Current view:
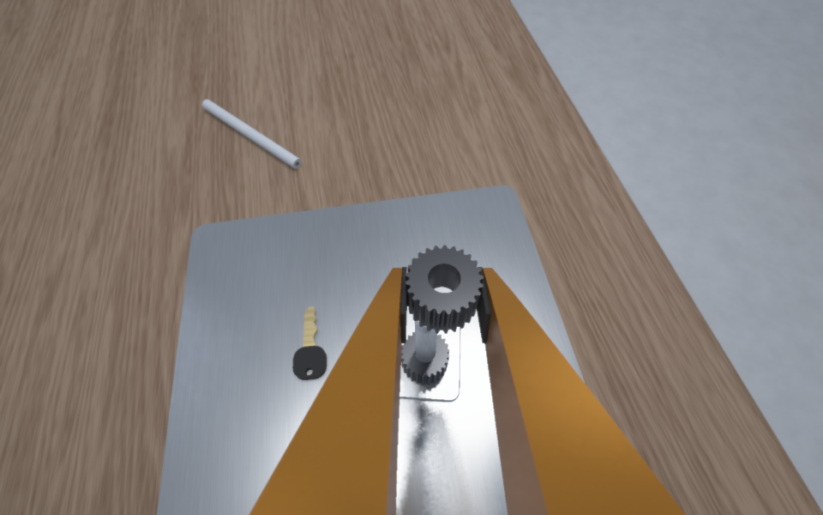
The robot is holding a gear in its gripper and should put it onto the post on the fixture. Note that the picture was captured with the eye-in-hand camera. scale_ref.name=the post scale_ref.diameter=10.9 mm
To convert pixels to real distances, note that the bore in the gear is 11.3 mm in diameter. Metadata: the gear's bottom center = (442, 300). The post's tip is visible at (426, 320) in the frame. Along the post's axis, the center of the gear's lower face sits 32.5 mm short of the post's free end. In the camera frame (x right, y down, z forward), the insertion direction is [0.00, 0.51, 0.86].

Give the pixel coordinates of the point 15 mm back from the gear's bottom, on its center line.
(443, 281)
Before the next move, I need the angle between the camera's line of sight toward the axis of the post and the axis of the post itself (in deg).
22 degrees
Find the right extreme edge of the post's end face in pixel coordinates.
(434, 321)
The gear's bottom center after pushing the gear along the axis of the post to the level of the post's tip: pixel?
(438, 331)
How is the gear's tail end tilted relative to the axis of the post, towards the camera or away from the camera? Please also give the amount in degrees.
away, 1 degree
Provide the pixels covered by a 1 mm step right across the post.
2.2
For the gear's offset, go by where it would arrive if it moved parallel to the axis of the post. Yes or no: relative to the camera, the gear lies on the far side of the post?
No
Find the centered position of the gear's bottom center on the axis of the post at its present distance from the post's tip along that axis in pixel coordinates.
(428, 287)
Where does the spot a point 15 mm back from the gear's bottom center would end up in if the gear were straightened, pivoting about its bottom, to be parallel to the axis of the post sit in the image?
(444, 282)
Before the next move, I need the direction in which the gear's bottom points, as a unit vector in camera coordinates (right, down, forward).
[0.00, 0.52, 0.85]
